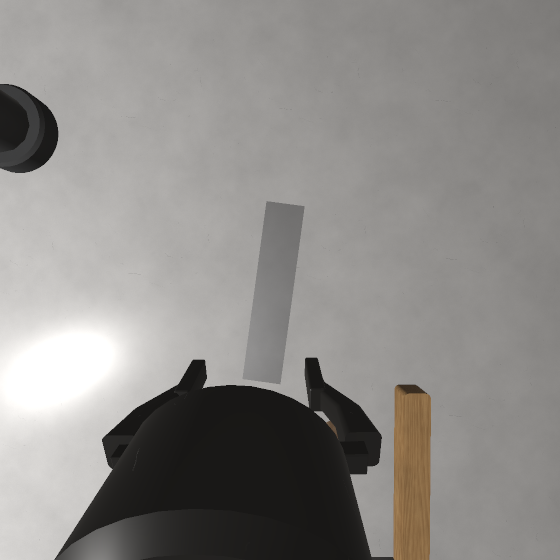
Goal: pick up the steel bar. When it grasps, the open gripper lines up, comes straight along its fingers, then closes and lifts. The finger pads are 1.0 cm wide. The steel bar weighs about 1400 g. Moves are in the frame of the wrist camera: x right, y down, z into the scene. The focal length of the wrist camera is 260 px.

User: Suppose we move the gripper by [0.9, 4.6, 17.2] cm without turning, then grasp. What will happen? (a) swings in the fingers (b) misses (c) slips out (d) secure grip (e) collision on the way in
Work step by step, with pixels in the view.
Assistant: Open fingertips: [254, 358] and [298, 358]
Their height above the table: -1.5 cm
Way in: a finger hits the steel bar at [249, 379].
Answer: e
